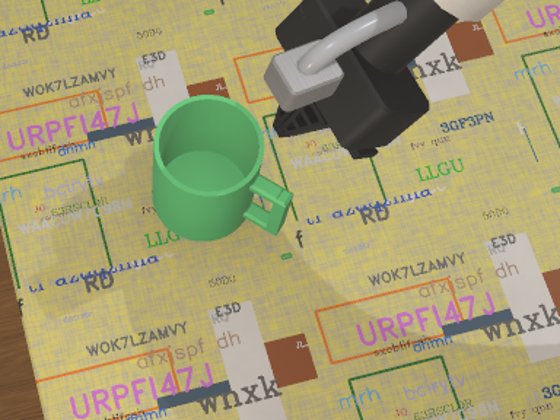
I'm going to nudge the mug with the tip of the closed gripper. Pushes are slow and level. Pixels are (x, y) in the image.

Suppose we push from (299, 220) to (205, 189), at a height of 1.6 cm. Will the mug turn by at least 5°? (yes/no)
no
